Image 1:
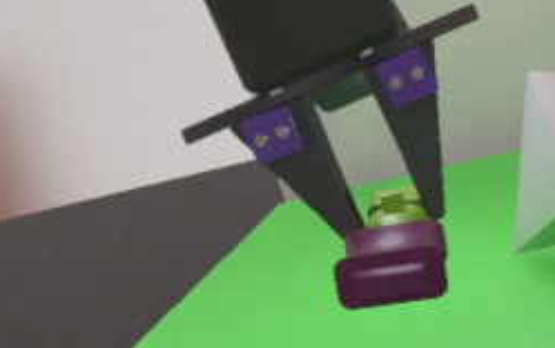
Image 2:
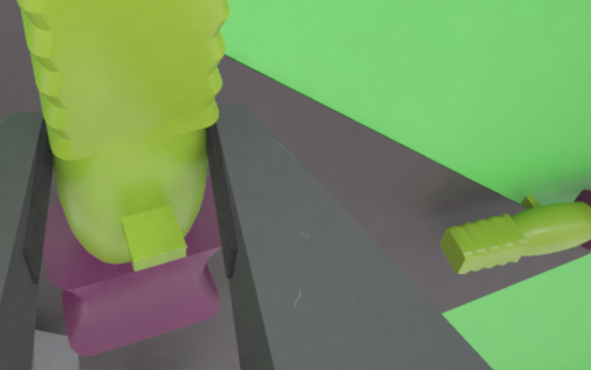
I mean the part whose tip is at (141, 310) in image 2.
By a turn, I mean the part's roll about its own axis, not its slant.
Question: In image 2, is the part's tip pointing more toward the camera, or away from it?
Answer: Away
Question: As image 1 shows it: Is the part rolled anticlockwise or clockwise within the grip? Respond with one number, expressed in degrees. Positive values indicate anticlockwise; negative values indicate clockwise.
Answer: -15
